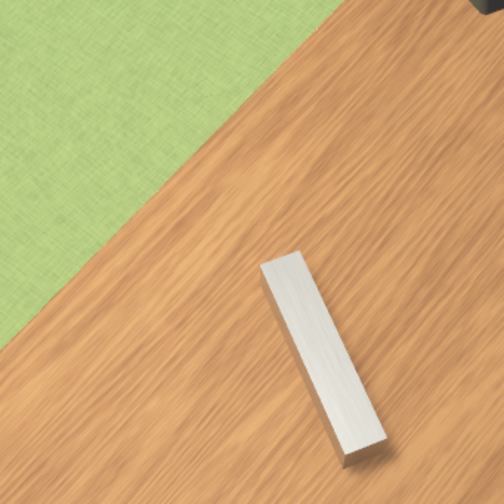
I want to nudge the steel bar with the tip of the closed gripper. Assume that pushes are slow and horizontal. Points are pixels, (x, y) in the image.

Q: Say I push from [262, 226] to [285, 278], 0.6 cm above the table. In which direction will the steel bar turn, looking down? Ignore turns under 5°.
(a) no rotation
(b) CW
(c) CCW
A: a
